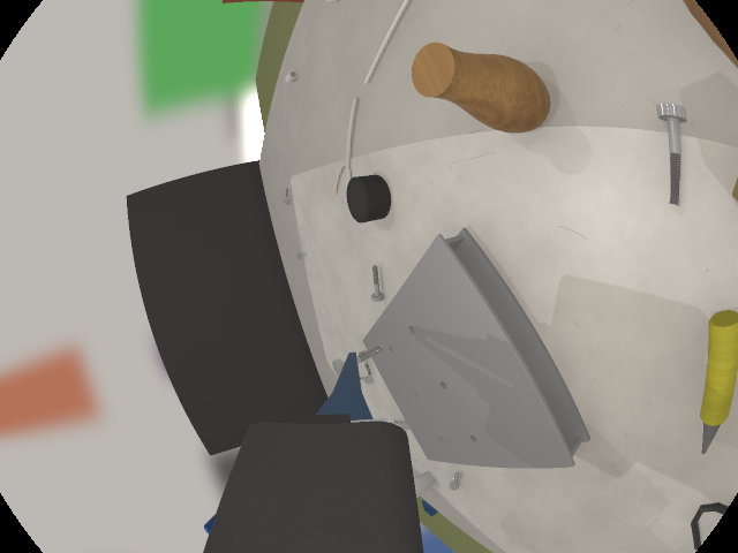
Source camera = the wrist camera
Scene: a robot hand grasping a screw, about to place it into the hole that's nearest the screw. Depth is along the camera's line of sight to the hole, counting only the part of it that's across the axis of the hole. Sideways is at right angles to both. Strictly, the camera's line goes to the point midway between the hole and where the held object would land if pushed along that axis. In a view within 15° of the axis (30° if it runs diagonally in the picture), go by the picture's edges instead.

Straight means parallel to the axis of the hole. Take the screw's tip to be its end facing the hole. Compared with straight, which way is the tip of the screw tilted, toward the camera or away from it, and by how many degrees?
Away from the camera, 4°
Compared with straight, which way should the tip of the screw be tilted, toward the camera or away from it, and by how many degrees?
Toward the camera, 4°
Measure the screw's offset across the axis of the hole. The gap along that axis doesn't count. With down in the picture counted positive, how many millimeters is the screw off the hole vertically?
3 mm
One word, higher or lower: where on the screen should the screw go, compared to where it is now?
higher
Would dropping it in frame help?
No
